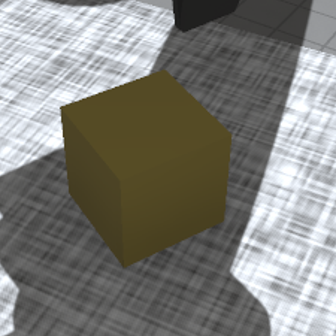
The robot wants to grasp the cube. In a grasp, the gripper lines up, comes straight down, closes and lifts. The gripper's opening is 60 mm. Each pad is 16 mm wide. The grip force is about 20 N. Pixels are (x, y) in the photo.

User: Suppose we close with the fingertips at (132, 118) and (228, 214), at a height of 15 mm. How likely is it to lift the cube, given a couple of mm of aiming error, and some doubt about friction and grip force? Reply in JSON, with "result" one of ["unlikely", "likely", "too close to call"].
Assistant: {"result": "likely"}
